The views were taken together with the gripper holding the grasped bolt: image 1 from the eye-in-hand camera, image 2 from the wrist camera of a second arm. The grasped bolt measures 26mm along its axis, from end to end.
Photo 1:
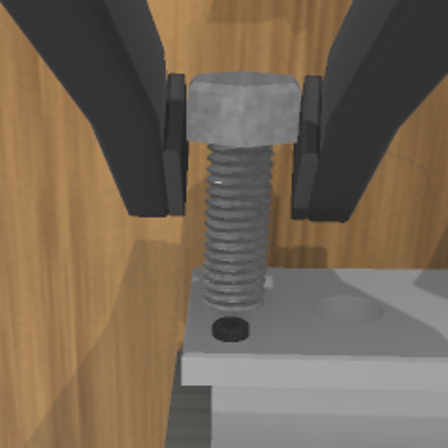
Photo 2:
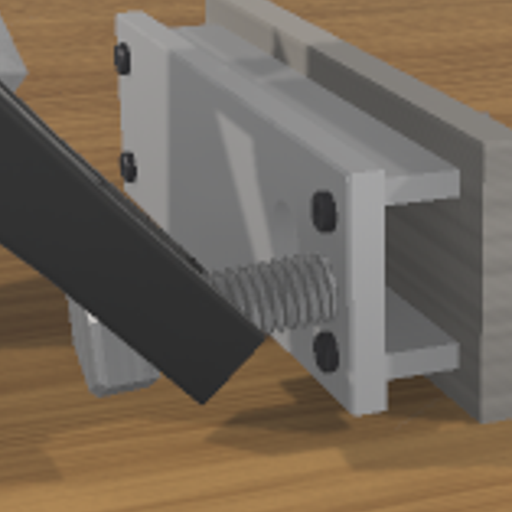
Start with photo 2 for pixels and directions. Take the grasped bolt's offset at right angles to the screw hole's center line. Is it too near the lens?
Yes
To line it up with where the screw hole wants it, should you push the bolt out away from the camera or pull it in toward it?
Push out
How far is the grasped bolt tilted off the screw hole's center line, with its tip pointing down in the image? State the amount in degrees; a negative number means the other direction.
-3
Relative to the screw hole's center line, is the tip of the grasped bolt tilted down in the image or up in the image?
up
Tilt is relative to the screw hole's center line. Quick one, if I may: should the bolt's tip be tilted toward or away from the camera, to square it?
Away
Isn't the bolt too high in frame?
No
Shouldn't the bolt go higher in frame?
Yes
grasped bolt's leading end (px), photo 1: [233, 302]
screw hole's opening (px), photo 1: [348, 310]
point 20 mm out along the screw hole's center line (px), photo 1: [364, 145]
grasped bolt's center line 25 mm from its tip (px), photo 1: [243, 91]
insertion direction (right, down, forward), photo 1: [0.03, 0.84, 0.54]
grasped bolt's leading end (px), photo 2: [326, 285]
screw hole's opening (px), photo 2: [285, 239]
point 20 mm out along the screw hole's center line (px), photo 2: [110, 261]
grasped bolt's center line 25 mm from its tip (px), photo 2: [95, 332]
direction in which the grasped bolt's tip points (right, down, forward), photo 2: [0.91, -0.19, 0.36]
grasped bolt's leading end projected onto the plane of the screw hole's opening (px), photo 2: [330, 285]
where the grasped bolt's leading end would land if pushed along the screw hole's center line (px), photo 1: [233, 305]
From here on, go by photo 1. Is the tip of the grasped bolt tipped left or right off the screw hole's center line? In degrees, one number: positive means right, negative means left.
-1
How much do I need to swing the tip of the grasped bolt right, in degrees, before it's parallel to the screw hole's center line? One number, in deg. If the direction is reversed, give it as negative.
1
